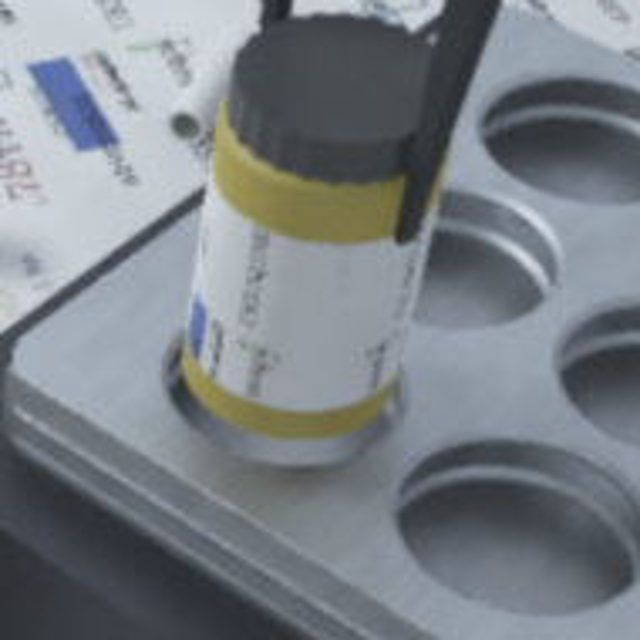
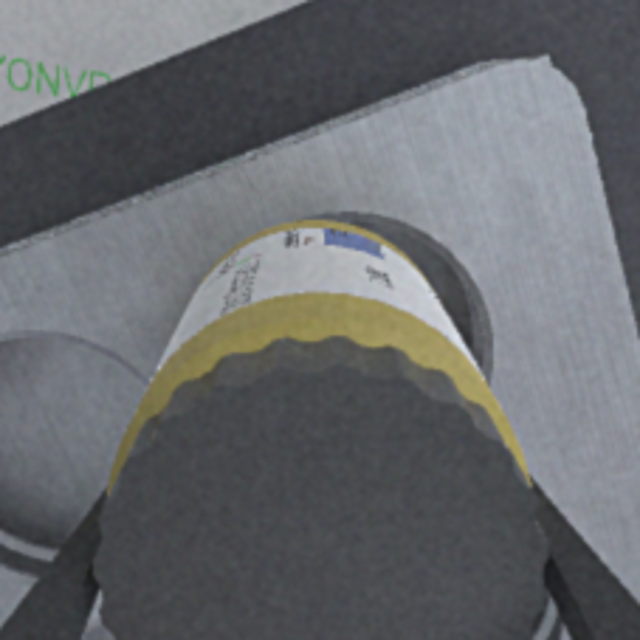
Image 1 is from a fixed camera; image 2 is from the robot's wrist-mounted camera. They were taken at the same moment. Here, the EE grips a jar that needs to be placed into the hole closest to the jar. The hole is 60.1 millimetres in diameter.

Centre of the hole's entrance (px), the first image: [284, 380]
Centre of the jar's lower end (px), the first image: [286, 373]
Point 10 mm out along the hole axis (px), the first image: [289, 352]
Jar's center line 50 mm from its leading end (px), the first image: [315, 224]
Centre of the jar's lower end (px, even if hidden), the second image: [314, 352]
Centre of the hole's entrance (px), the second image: [346, 362]
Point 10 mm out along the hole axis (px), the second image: [348, 376]
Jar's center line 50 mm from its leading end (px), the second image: [316, 440]
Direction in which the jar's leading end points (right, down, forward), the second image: [0.00, -0.38, 0.92]
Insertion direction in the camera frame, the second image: [0.00, -0.38, 0.92]
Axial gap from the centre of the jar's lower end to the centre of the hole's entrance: 11 mm
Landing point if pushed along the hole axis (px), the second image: [313, 337]
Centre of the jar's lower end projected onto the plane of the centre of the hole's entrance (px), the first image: [280, 403]
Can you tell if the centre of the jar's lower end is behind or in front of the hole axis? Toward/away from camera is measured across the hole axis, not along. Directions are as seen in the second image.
In front
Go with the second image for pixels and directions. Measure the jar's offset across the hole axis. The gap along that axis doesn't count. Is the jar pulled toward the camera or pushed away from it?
pulled
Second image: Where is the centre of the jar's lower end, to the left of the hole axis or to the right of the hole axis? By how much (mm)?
Left, 7 mm
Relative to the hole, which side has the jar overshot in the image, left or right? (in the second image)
Left
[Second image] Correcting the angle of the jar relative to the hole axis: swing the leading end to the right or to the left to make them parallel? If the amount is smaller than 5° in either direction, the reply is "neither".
neither
